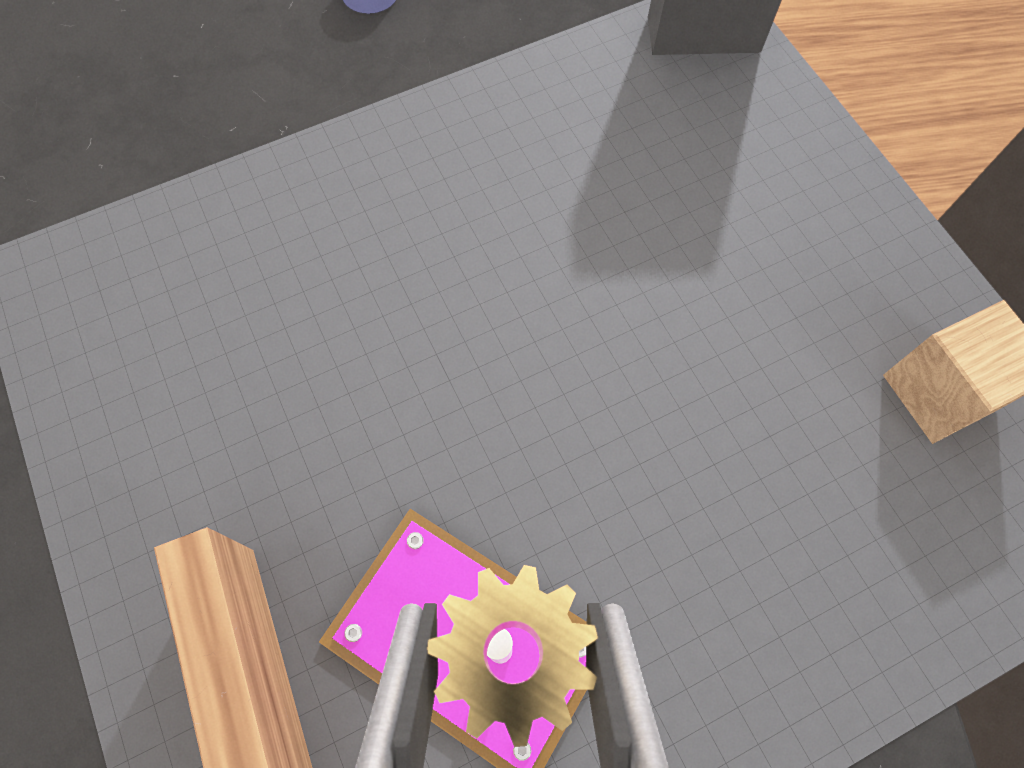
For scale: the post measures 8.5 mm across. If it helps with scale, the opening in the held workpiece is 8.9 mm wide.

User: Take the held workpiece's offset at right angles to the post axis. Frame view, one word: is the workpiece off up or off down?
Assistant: down

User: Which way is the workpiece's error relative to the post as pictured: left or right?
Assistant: Right

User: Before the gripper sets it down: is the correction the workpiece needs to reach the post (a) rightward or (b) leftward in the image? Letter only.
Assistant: b

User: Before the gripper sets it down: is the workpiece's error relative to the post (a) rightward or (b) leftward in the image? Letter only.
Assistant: a
